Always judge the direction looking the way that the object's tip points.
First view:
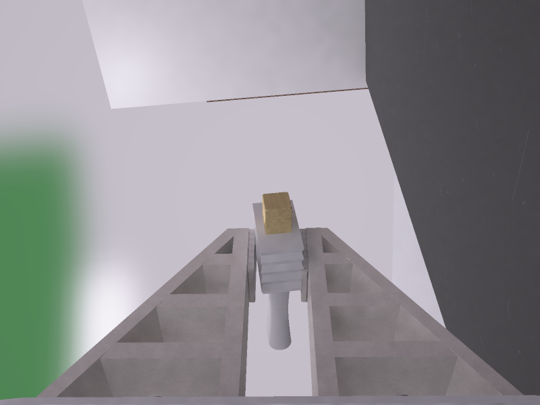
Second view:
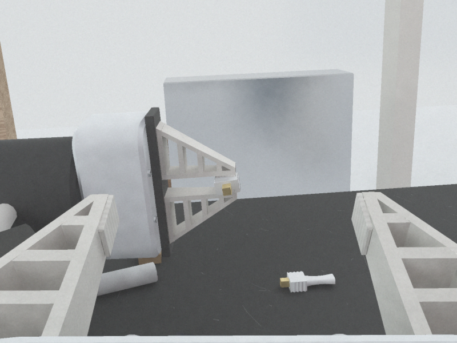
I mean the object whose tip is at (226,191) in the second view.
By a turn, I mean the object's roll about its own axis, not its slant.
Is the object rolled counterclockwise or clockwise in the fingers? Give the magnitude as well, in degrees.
Clockwise, 7°
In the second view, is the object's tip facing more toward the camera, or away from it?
Toward
